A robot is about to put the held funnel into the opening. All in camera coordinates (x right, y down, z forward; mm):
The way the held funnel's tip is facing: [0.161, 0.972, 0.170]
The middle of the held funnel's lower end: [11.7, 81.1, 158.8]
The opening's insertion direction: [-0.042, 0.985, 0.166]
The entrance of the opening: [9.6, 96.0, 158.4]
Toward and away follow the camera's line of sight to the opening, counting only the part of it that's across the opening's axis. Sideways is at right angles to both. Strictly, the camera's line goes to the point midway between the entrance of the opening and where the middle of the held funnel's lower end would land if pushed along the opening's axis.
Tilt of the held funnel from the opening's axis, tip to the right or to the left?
Right
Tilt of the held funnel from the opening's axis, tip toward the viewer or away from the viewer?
Away
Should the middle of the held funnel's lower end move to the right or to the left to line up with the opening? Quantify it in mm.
1.2 mm left
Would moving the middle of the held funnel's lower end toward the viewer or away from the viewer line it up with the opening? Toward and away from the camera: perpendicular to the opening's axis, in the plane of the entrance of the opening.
Toward
